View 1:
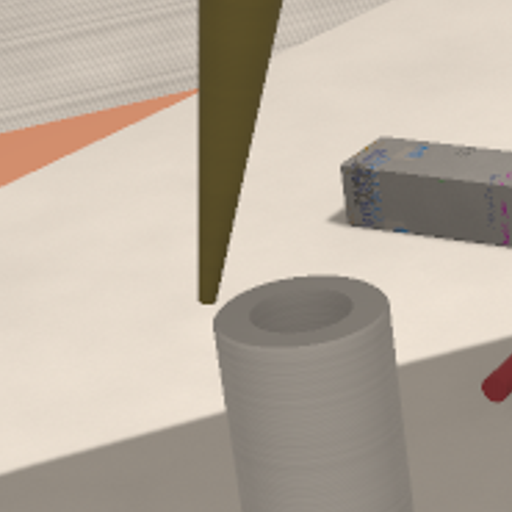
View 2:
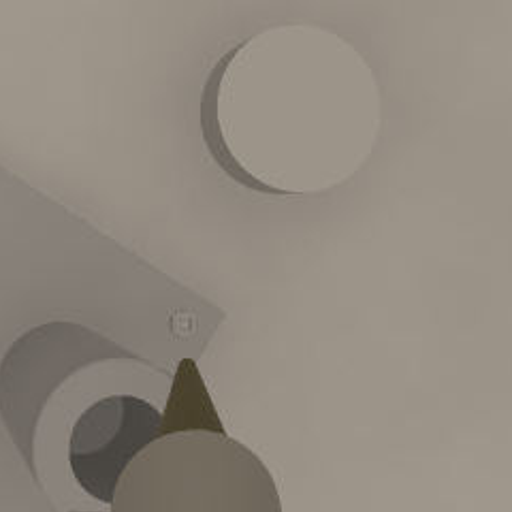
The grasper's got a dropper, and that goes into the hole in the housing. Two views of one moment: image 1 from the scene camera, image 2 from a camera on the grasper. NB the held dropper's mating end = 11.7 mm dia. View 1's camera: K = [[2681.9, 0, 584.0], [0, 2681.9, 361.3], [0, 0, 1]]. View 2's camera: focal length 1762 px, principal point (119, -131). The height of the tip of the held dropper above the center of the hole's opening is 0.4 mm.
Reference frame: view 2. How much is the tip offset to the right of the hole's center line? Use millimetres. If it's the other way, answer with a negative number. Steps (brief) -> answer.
Tip at (187, 367), hole at (121, 449)
Gap along the axis ≈ 0.4 mm
Pushed straight in, it lands at (186, 366)
Its miss has a component of 65.7 px right
Scale that way ≈ 7.78 px/mm
Offset = 65.7 / 7.78 = 8.4 mm
Answer: 8.4
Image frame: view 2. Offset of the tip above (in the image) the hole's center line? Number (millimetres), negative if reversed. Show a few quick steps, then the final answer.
Tip at (187, 367), hole at (121, 449)
Gap along the axis ≈ 0.4 mm
Pushed straight in, it lands at (186, 366)
Its miss has a component of 81.9 px toward the top of the picture
Scale that way ≈ 8.18 px/mm
Offset = 81.9 / 8.18 = 10.0 mm
Answer: 10.0
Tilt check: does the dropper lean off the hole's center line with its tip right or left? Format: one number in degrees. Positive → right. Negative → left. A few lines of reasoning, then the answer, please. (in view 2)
Tip at (187, 367)
30 mm back along its center line: (191, 444)
If it were straight, that would be at (230, 388)
The difference has a component of 37.7 px left
At about 8.88 px/mm, that's 37.7 / 8.88 = 4.2 mm
Its back end leans asin(4.2 / 30) = 8° that way, so its tip points right
Answer: 8
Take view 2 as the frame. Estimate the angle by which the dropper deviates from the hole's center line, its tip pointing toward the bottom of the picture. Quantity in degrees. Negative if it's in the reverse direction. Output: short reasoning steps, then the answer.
Tip at (187, 367)
30 mm back along its center line: (191, 444)
If it were straight, that would be at (230, 388)
The difference has a component of 56.5 px toward the bottom of the picture
At about 9.38 px/mm, that's 56.5 / 9.38 = 6.0 mm
Its back end leans asin(6.0 / 30) = 12° that way, so its tip points toward the top of the picture
Answer: -12
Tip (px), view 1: (207, 300)
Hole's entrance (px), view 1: (301, 310)
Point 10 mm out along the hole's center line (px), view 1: (291, 237)
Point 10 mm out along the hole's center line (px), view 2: (131, 459)
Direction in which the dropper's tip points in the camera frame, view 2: [0.02, 0.00, 1.00]
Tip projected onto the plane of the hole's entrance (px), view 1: (207, 303)
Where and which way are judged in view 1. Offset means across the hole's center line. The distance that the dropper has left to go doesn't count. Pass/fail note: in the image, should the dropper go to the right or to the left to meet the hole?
To the right
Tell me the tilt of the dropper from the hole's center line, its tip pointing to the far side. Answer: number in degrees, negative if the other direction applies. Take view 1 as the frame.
6
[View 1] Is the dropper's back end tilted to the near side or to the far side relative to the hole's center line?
Near side
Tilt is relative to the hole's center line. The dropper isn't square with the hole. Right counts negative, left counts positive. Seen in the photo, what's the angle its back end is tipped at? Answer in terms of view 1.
-13°
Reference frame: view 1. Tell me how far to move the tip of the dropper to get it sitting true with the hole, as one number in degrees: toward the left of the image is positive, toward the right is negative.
-13°
